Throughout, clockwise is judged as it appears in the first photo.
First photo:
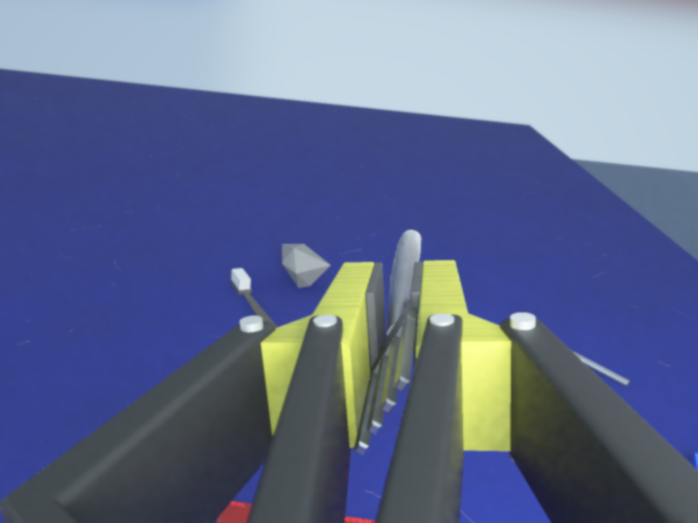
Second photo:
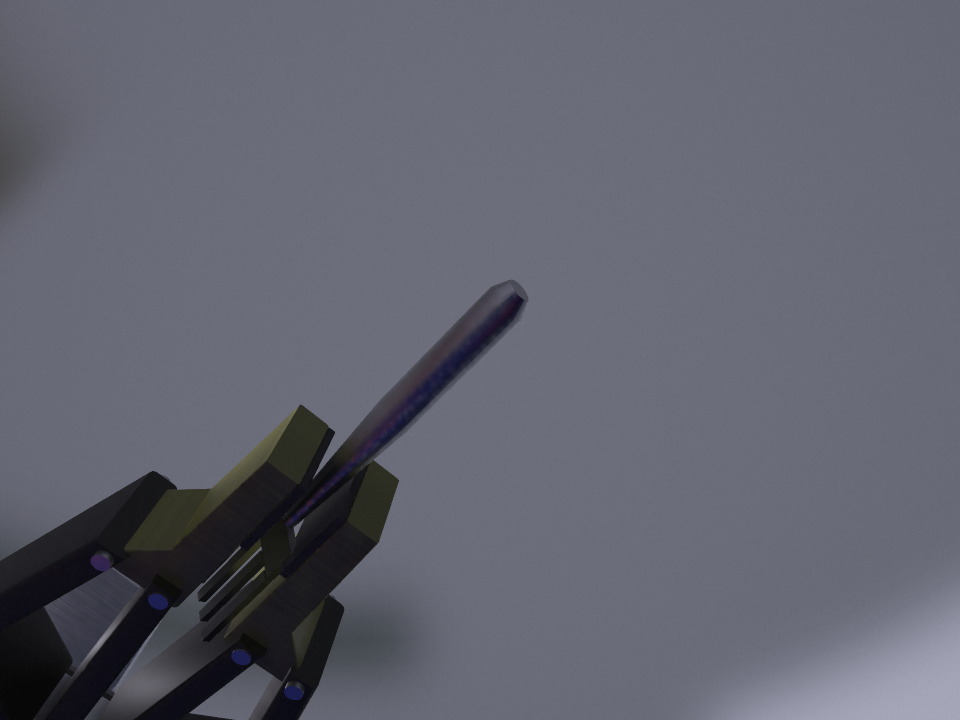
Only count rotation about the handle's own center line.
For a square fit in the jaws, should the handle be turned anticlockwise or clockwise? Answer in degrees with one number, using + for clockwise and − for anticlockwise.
-31
